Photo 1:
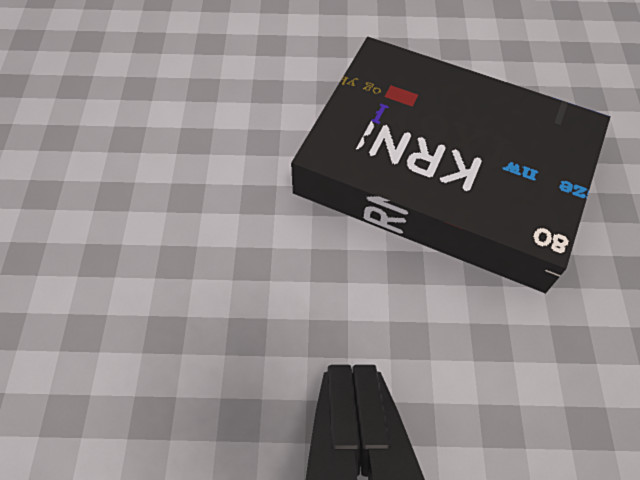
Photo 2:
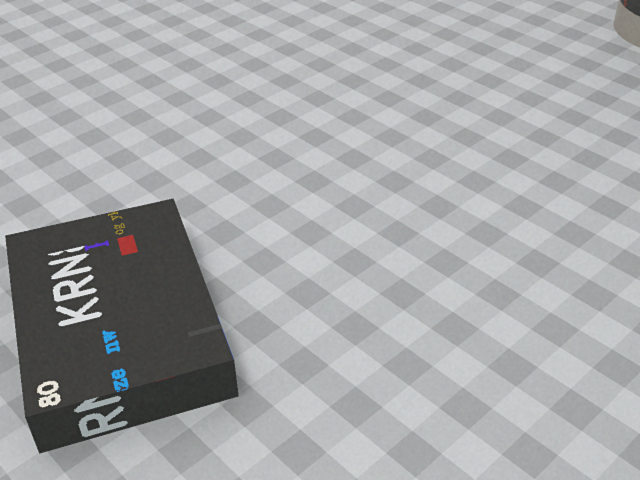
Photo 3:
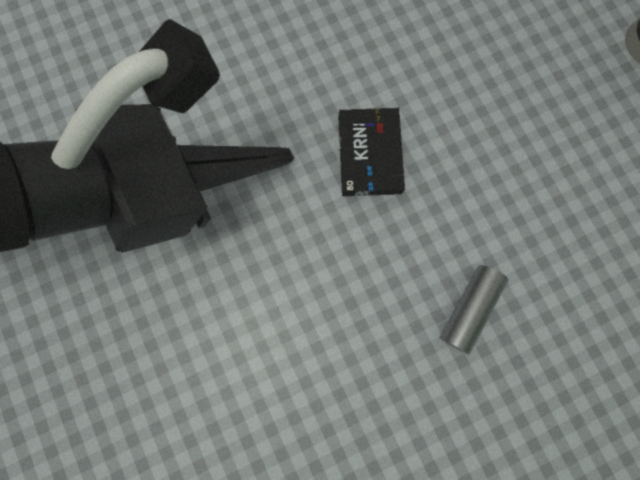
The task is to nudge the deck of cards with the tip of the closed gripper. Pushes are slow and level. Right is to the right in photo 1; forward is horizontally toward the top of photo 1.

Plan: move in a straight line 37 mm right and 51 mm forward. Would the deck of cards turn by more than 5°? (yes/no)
yes

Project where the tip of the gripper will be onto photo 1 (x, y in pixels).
(471, 209)

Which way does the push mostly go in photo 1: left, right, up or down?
up

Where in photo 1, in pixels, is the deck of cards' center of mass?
(449, 155)

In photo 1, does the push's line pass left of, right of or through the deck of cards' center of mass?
Right of it
